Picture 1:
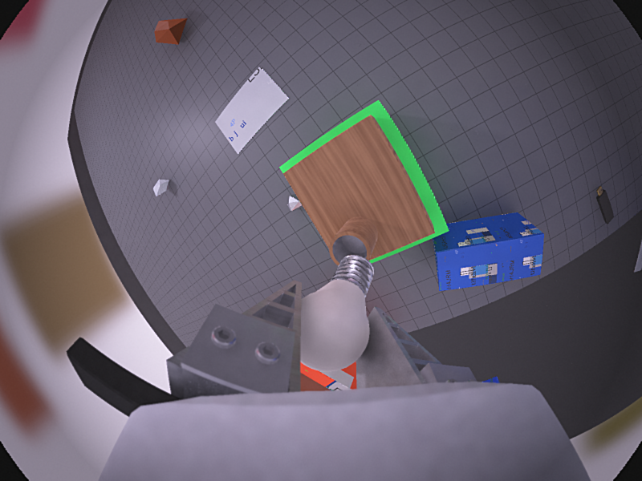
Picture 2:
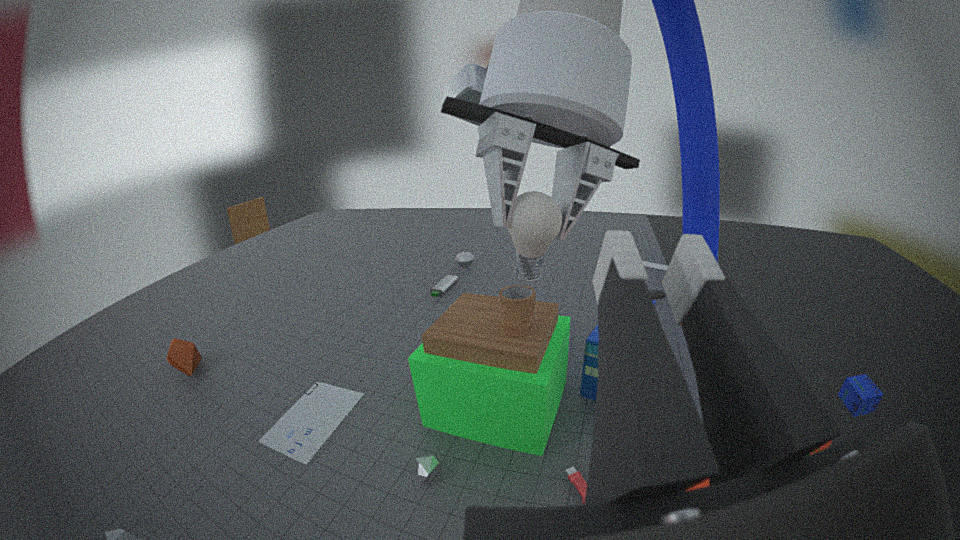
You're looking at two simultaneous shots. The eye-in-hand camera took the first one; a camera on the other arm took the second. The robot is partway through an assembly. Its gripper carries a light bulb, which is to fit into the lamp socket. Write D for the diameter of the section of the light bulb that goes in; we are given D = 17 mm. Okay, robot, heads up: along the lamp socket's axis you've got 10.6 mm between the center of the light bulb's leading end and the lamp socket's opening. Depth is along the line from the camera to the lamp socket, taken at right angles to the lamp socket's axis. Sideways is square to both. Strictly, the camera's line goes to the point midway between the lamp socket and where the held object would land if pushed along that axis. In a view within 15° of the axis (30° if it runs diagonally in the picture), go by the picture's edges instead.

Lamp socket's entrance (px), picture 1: [349, 251]
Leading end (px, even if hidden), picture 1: [357, 267]
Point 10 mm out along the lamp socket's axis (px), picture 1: [343, 260]
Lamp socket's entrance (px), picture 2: [517, 292]
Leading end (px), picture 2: [528, 274]
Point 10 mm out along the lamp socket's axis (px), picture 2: [516, 277]
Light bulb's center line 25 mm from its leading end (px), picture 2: [532, 237]
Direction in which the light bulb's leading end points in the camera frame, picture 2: [-0.02, 0.83, 0.56]
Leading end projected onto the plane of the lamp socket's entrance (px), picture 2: [528, 290]
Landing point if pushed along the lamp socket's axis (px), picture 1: [362, 257]
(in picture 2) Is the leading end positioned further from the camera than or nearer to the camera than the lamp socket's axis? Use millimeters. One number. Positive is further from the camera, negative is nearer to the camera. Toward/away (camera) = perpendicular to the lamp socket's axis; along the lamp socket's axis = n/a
2.9
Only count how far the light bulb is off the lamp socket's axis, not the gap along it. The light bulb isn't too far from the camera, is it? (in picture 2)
Yes, it is.
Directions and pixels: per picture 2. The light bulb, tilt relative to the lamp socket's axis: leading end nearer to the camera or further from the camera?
Further
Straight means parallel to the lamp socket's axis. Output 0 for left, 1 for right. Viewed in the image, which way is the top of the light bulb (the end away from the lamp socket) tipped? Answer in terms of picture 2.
1
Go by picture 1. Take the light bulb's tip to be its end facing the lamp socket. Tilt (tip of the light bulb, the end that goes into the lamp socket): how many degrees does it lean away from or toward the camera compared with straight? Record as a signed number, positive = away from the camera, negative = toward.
-13°
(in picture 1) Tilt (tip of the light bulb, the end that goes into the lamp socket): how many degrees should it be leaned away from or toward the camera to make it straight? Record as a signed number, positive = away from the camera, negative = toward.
13°
